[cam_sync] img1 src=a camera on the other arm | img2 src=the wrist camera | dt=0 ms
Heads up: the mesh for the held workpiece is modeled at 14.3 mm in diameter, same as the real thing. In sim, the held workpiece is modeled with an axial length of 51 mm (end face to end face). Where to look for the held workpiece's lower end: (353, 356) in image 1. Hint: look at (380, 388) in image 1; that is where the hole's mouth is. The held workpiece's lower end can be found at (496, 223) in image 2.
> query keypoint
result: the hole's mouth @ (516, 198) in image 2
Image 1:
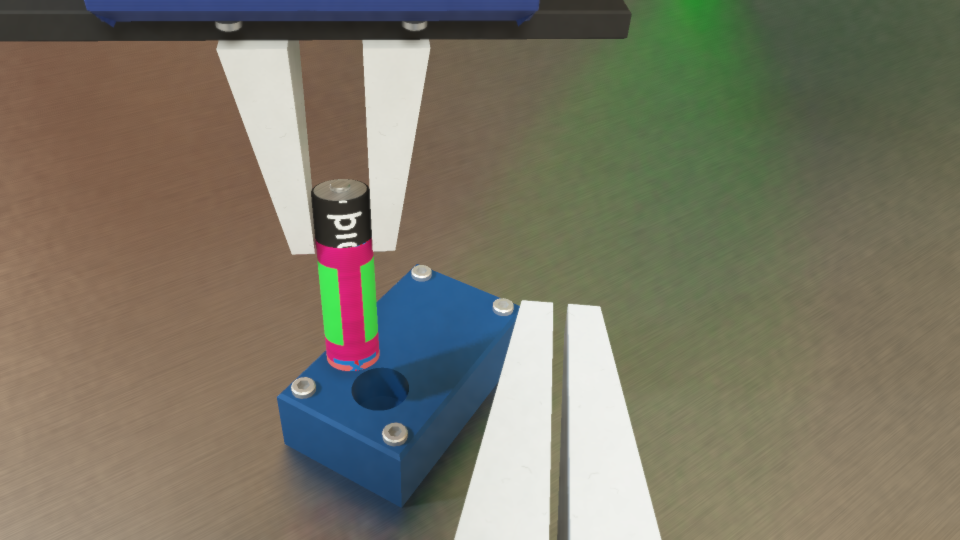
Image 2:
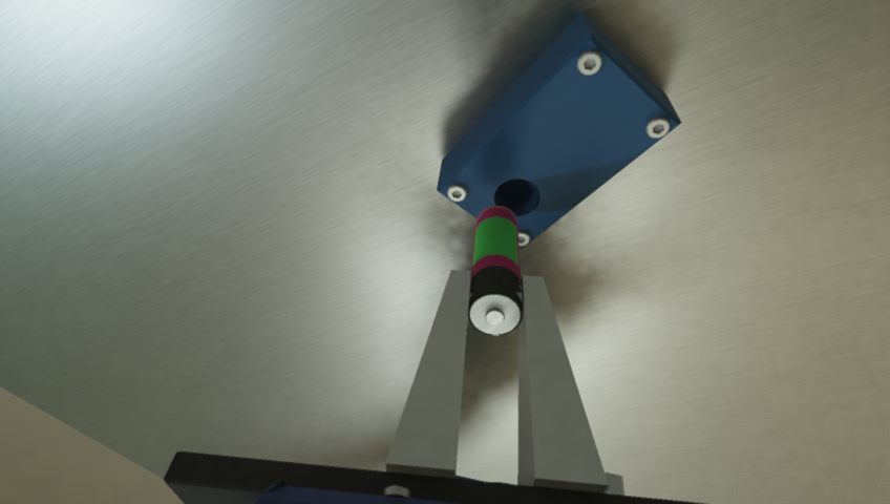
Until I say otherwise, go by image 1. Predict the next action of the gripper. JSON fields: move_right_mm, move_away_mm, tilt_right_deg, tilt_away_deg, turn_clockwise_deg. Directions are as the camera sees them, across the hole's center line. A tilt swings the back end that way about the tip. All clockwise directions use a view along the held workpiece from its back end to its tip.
{"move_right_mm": 7.0, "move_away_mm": 0.7, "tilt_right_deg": 0, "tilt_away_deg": -10, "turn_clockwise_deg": 0}
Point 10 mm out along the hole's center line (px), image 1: (379, 364)
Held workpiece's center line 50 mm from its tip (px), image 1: (340, 189)
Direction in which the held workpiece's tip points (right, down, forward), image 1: [-0.01, 0.87, 0.49]
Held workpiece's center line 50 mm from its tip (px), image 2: (494, 315)
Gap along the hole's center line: 14.6 mm
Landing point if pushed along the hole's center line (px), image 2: (497, 198)
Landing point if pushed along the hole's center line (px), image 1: (356, 392)
